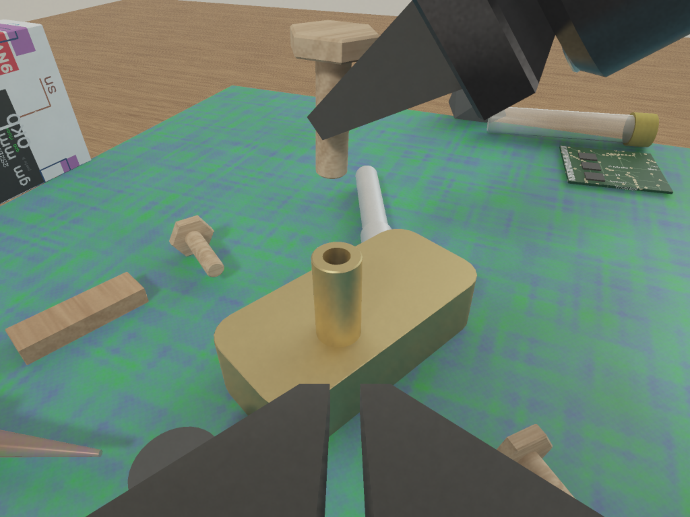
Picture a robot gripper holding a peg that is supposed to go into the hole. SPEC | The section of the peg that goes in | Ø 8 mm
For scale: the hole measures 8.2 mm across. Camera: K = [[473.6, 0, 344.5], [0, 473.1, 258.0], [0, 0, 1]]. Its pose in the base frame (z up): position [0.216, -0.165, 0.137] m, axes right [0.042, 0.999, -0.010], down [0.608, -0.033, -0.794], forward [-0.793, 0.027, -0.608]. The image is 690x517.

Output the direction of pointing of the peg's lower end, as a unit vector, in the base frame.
[0.01, -0.04, -1.00]
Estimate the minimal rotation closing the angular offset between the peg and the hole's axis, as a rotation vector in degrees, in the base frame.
[3, 1, 0]
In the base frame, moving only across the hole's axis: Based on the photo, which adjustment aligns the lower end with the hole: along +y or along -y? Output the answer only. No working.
+y
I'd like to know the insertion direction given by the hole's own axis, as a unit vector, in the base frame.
[0.00, 0.00, -1.00]
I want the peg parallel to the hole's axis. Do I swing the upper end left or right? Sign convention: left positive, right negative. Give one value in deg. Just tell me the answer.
3
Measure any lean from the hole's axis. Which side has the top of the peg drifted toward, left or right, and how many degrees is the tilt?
Right, 3°
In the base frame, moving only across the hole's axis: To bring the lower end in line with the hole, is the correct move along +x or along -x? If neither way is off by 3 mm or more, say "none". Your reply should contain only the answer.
none
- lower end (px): [331, 172]
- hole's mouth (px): [336, 256]
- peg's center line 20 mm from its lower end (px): [333, 93]
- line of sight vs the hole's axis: 53°
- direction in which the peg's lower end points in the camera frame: [-0.03, 0.80, 0.60]
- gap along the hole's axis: 27 mm
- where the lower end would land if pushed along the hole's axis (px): [334, 256]
